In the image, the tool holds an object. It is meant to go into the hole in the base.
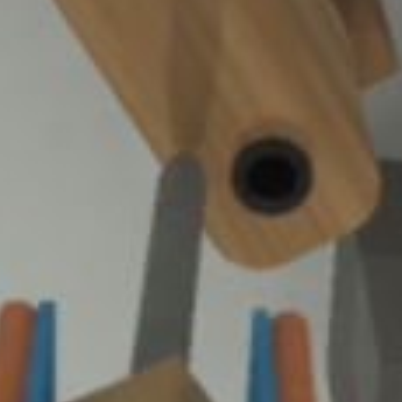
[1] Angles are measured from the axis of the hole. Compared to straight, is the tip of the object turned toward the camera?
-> Yes

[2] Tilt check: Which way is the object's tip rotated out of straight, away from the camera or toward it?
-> The tip is rotated 5° toward the camera.

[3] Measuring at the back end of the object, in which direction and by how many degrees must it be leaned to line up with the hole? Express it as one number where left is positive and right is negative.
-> -4°

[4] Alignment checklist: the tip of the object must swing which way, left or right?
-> left

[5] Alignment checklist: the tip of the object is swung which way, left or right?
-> right

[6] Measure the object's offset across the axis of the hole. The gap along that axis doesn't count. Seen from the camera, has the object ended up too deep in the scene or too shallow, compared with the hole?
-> Too shallow

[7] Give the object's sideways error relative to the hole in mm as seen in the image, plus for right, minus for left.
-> -9.4 mm
